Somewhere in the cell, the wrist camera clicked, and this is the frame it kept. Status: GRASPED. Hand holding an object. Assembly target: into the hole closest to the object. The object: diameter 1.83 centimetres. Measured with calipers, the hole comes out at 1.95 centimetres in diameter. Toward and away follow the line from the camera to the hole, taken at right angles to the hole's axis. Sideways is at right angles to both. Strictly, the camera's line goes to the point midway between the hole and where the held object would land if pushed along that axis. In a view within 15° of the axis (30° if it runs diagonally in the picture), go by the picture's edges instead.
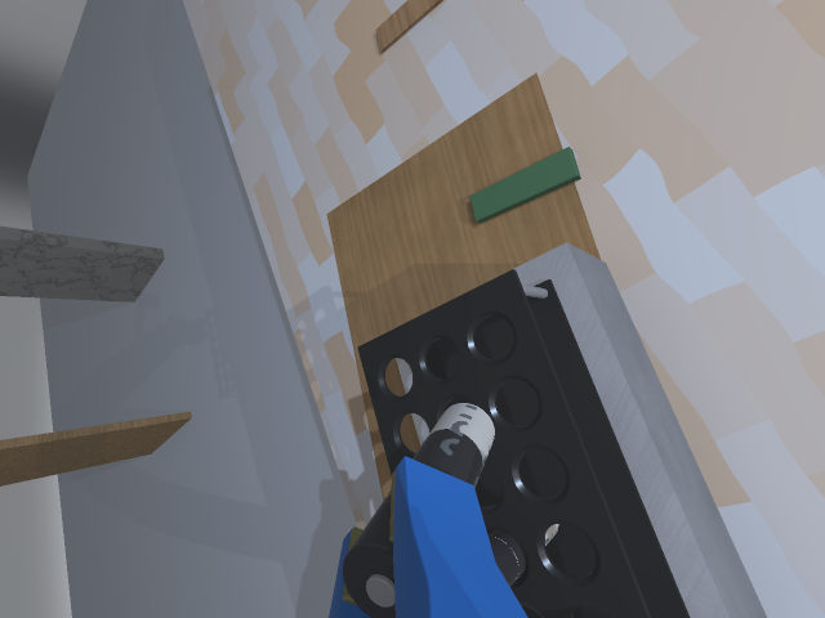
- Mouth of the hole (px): (514, 403)
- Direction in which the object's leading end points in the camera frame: [0.37, -0.21, 0.91]
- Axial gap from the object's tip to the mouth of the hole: 41.4 mm
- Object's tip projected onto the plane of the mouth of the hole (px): (518, 409)
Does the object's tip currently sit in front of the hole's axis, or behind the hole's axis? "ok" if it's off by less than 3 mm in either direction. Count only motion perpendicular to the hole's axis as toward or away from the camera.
ok
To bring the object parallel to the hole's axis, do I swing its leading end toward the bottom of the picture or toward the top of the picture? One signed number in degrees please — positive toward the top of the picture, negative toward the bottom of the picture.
-20
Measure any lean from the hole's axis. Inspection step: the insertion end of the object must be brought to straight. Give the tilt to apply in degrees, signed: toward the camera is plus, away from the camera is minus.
8°
